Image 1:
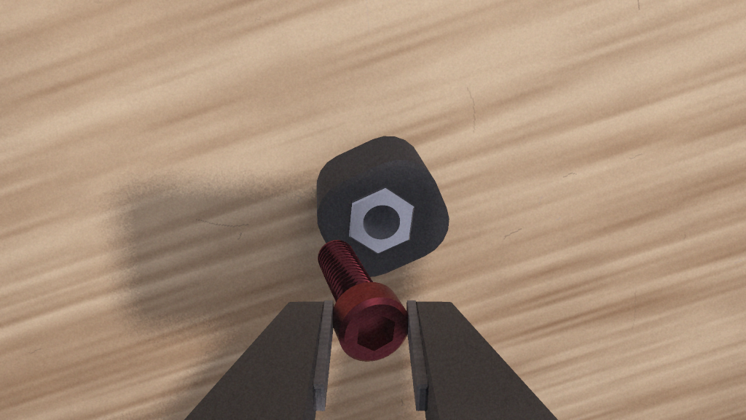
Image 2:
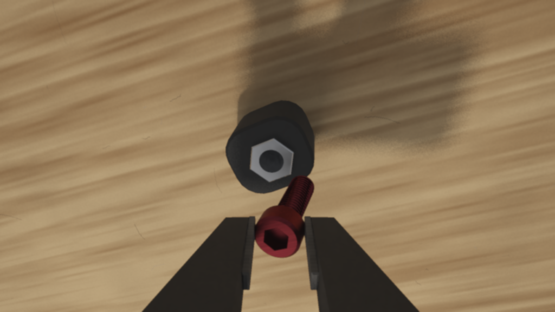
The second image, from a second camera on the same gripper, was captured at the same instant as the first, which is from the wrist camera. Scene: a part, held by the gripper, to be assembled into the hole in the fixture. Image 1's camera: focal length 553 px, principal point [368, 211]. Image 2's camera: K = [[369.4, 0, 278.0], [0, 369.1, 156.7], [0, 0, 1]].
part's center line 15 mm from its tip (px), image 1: [353, 290]
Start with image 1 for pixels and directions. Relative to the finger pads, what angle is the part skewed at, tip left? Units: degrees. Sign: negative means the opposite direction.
+16
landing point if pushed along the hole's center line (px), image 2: [304, 163]
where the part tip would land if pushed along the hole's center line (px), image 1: [332, 222]
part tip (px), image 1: [335, 256]
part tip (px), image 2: [302, 186]
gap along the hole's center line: 18 mm
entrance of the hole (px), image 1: [381, 222]
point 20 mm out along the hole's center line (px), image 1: [392, 260]
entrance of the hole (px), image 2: [271, 161]
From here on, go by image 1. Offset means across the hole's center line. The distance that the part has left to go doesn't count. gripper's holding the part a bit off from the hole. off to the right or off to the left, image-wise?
to the left
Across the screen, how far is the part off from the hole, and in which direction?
12 mm to the left
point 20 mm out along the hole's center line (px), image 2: [264, 186]
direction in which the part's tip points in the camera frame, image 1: [-0.28, -0.36, 0.89]
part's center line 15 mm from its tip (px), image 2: [290, 209]
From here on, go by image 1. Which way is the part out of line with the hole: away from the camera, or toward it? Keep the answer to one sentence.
It is out of line toward the camera.
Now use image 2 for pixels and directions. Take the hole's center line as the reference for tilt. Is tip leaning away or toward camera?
toward
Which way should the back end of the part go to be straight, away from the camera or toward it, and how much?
Toward the camera, 2 degrees.
